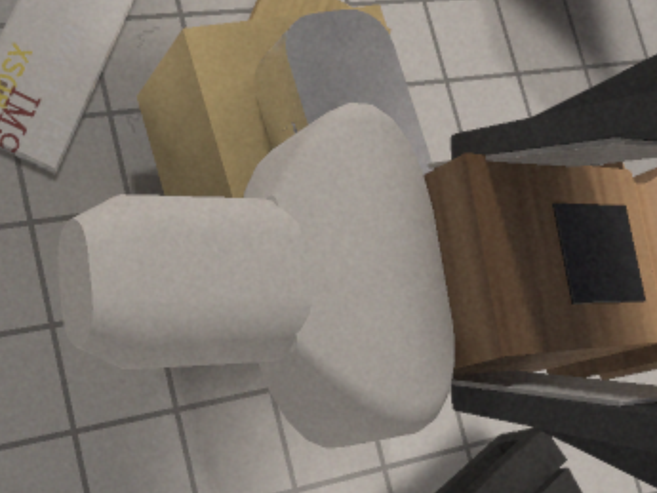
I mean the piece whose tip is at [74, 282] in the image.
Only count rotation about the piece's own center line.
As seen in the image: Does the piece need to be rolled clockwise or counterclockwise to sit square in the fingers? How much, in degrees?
Clockwise, 14 degrees
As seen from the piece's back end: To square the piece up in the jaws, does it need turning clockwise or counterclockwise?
Counterclockwise
